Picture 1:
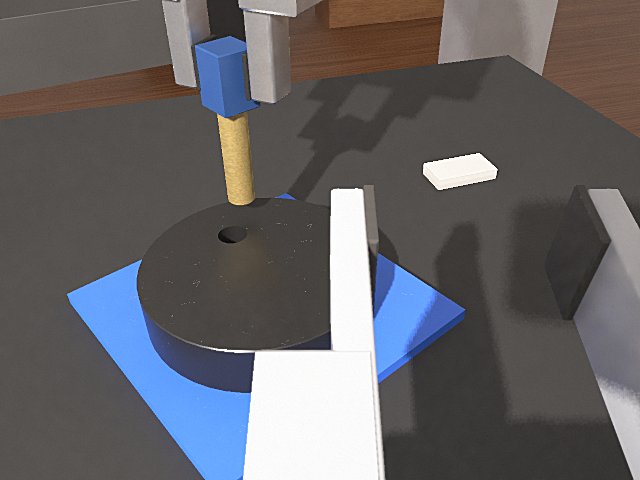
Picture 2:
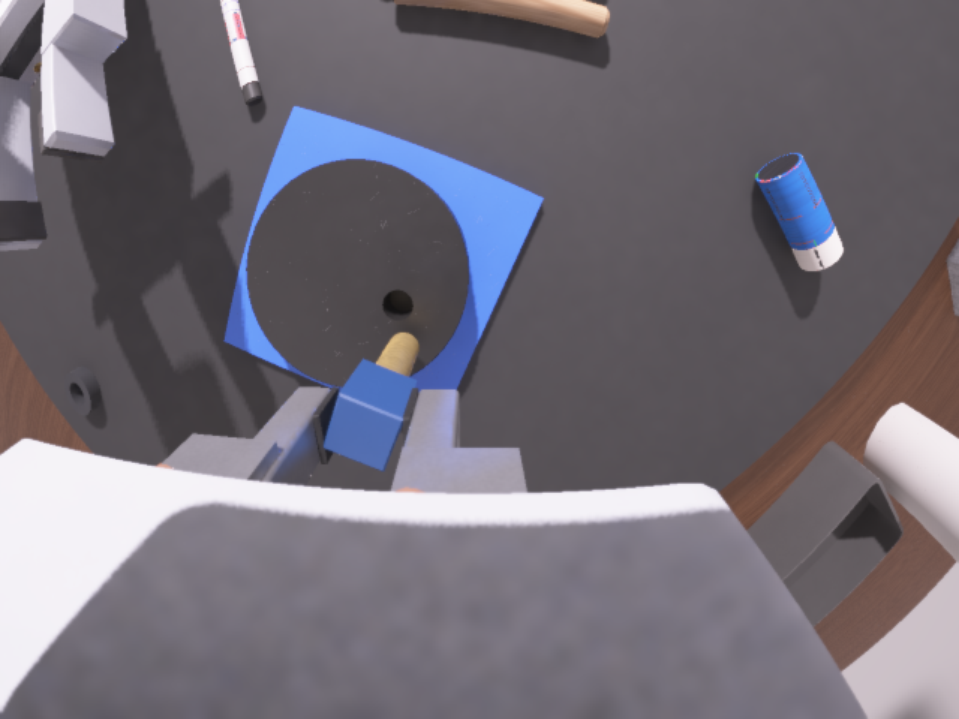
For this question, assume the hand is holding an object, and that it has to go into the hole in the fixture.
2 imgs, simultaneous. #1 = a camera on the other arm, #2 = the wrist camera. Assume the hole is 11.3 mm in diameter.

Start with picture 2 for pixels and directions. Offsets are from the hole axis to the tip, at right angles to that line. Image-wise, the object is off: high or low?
Low
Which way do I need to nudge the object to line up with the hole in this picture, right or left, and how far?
Left, 2.9 mm
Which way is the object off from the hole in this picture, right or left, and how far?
Right, 2.9 mm
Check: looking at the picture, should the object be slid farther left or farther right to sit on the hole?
Farther left
